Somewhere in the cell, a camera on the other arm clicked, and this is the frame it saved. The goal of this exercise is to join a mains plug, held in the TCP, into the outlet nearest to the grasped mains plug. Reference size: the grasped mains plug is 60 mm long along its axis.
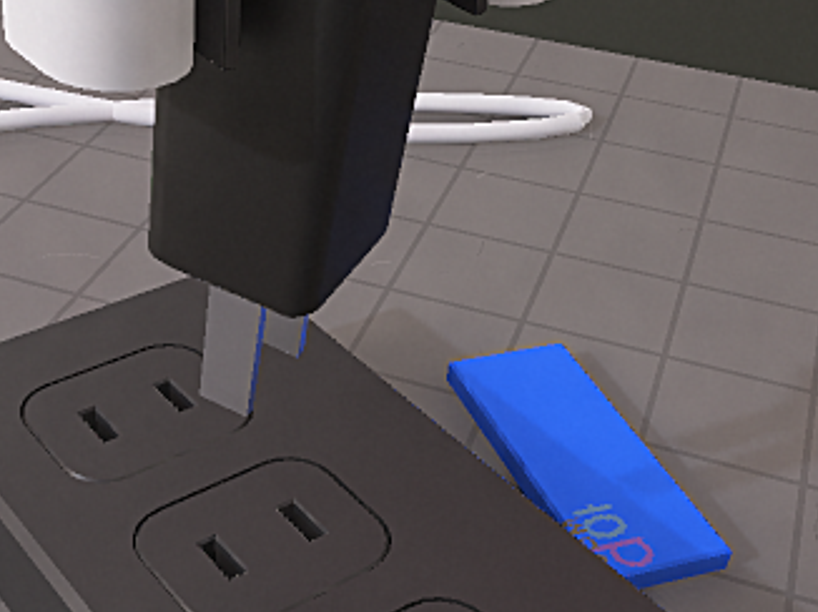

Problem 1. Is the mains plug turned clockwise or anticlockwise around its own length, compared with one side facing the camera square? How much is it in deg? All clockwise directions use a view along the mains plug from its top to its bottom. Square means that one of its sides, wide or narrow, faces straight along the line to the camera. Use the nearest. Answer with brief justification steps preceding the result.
Across its bottom, its midline runs from (229, 364) to (275, 385)
Square to the camera, that would run from (226, 371) to (278, 378)
So it's rolled about 24° clockwise
So: 24° clockwise
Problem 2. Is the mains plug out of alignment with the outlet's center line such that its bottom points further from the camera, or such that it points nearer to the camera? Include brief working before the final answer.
Bottom at (252, 374)
30 mm back along its center line: (282, 154)
If it were straight, that would be at (257, 141)
The difference has a component of 10.2 px nearer to the camera
At about 4.65 px/mm, that's 10.2 / 4.65 = 2.2 mm
Its top leans asin(2.2 / 30) = 4° that way, so its bottom points further from the camera
So: Further
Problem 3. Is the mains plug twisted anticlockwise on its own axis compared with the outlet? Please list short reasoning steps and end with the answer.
Across its bottom, its midline runs from (229, 364) to (275, 385)
Matched to the outlet, that would run from (237, 359) to (267, 390)
So it's rolled about 27° anticlockwise
So: Yes
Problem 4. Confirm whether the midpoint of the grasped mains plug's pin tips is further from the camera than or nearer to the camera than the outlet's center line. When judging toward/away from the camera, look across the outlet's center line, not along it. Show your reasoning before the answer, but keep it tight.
Bottom at (252, 374), outlet at (262, 537)
Gap along the axis ≈ 24.7 mm
Pushed straight in, it lands at (248, 523)
Its miss has a component of 13.9 px further from the camera
Scale that way ≈ 5.29 px/mm
Offset = 13.9 / 5.29 = 2.6 mm
So: Further
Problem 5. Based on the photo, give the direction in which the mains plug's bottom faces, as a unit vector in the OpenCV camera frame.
[-0.12, 0.67, 0.73]
